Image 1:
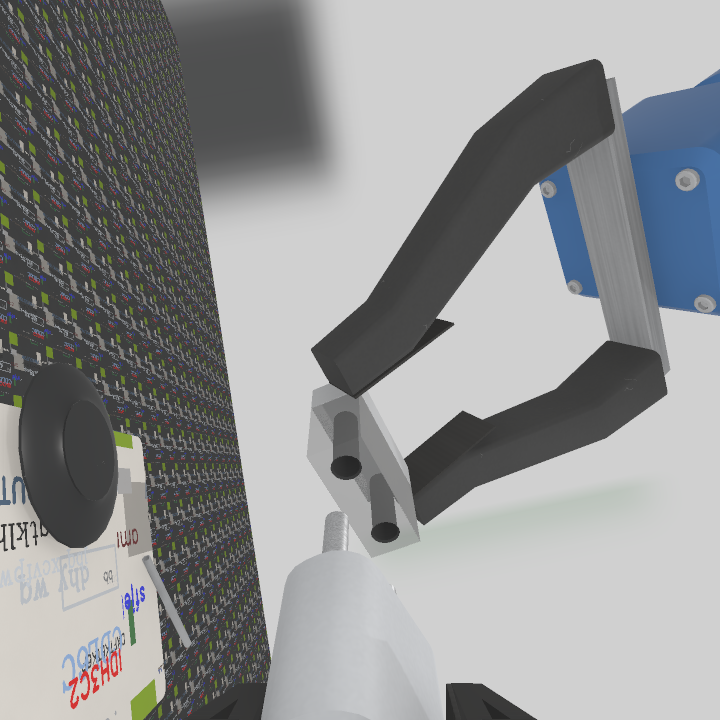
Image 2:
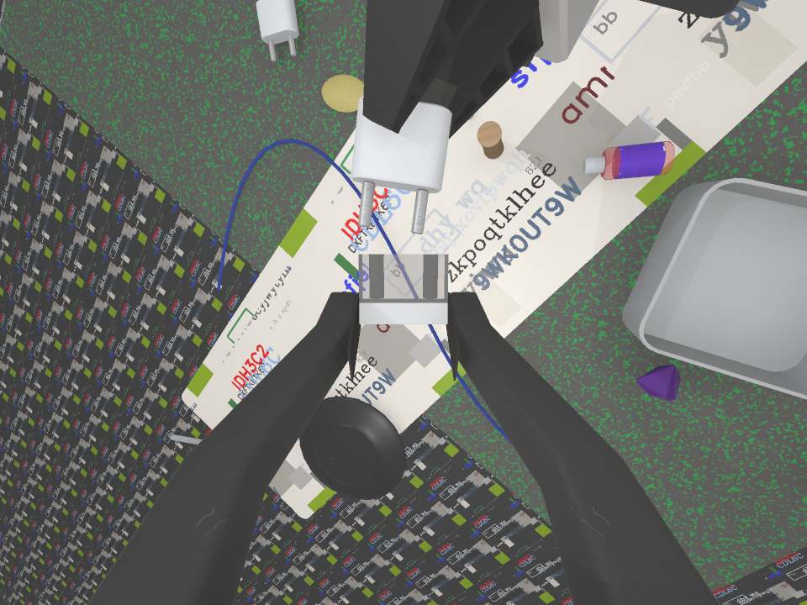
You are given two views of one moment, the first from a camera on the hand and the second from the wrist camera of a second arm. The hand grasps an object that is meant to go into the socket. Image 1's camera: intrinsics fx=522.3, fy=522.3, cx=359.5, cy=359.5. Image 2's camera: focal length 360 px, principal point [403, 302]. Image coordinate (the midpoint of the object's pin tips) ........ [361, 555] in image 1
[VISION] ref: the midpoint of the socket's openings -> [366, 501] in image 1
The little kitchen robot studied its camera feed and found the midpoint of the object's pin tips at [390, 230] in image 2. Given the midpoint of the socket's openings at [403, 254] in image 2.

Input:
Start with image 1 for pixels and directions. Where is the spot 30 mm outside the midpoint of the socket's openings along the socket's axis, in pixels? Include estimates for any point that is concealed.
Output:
[375, 646]
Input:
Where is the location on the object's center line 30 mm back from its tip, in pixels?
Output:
[362, 712]
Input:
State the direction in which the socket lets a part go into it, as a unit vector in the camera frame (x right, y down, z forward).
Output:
[-0.03, -0.48, 0.88]
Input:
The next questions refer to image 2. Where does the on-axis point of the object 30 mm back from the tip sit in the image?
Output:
[401, 142]
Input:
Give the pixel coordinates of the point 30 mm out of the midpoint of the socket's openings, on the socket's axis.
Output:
[403, 164]
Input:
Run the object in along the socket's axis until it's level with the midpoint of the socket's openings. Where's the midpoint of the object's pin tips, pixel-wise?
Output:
[390, 254]
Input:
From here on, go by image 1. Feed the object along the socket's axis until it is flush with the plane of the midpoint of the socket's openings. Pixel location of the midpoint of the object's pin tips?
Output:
[360, 522]
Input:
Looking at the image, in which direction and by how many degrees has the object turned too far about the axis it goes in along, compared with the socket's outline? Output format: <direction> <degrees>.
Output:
counterclockwise 4
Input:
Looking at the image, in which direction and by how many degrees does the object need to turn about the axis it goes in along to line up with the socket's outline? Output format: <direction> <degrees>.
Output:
clockwise 4
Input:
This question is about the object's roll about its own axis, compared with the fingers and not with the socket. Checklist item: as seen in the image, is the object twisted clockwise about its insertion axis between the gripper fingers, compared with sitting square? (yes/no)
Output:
No
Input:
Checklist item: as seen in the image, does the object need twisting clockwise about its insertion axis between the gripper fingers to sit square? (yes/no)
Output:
Yes
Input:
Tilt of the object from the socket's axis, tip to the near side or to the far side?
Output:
Far side
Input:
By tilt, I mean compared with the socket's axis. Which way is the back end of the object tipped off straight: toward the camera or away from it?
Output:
The back end is tipped toward the camera.
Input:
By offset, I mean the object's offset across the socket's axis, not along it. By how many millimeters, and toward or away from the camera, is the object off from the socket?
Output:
5.5 mm away from the camera.
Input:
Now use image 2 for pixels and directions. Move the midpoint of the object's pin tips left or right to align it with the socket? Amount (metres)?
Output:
Right, 0.0045 m
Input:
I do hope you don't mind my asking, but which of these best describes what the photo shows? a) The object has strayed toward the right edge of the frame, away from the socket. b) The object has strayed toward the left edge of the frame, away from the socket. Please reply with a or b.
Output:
b
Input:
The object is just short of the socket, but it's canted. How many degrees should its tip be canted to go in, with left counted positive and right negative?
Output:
-7°
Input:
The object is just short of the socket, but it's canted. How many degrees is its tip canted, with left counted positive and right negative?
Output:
+7°
